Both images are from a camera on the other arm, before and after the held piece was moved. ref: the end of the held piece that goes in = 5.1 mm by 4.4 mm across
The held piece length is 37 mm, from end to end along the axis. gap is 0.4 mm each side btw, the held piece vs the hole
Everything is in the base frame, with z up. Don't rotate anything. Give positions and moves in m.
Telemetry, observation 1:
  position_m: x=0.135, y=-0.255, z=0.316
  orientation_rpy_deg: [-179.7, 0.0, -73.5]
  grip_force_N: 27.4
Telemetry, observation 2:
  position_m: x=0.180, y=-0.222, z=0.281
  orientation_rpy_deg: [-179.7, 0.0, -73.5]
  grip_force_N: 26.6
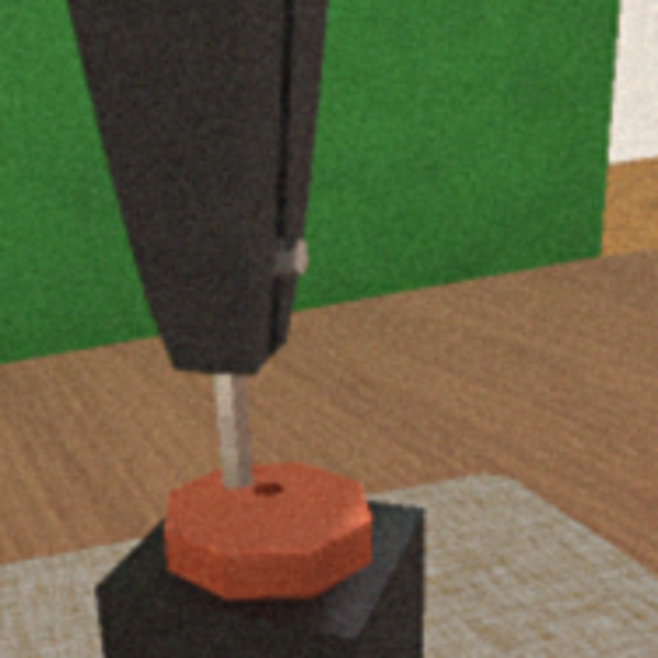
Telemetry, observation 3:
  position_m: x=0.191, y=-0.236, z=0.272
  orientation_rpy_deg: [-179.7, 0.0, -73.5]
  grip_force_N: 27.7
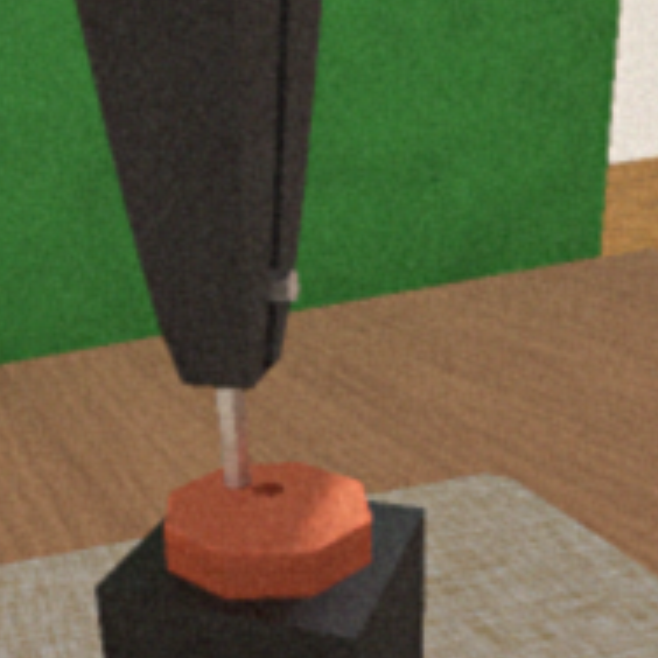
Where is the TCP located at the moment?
x=0.191, y=-0.236, z=0.272
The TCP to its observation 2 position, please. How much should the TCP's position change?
x=-0.011, y=0.014, z=0.009
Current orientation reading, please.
[-179.7, 0.0, -73.5]
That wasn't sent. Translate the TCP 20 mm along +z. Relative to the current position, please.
x=0.000, y=0.000, z=0.020
